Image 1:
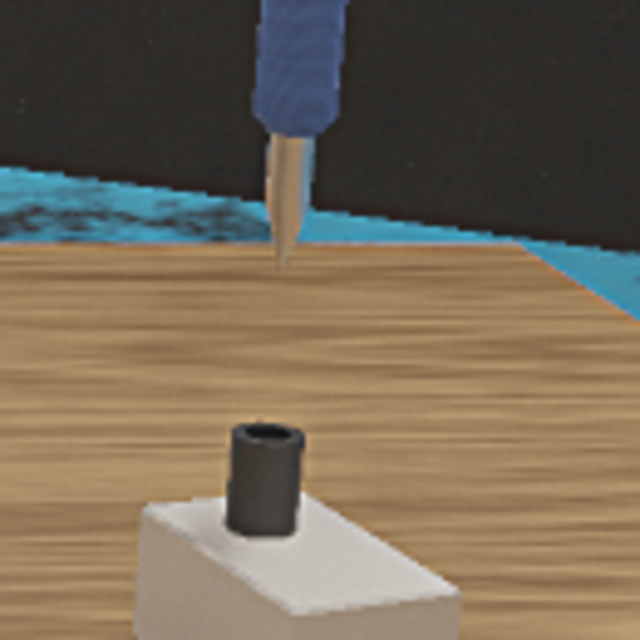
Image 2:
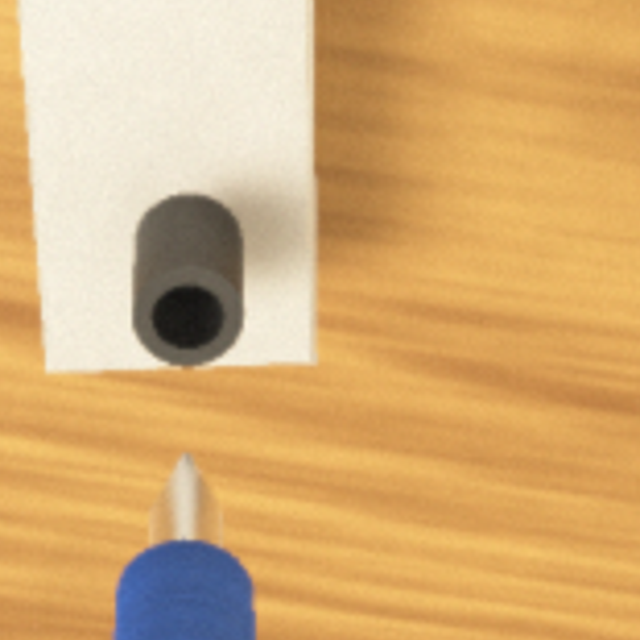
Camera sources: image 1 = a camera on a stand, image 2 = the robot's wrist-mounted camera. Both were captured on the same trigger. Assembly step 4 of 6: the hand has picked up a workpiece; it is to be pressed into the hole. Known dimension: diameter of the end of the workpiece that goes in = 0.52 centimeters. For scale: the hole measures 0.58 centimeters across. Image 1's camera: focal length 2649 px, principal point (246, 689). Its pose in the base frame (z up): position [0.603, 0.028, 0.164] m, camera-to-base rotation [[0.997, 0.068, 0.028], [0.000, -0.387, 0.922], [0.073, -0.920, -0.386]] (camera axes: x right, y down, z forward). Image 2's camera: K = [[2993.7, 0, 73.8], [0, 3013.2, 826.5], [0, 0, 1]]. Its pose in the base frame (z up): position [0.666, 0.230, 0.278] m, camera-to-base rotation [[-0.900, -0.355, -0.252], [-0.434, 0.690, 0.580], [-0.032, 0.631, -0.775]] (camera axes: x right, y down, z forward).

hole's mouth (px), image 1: (268, 433)
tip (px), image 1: (281, 267)
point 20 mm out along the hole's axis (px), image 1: (281, 271)
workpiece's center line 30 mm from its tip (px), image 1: (303, 8)
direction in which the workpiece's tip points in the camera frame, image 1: [-0.08, 0.92, 0.38]
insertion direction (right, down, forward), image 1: [-0.07, 0.92, 0.39]
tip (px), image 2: (186, 457)
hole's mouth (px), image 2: (188, 317)
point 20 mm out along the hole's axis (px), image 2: (187, 453)
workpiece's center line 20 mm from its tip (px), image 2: (184, 615)
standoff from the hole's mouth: 20.4 mm
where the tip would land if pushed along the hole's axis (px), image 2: (187, 317)
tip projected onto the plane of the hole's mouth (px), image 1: (268, 433)
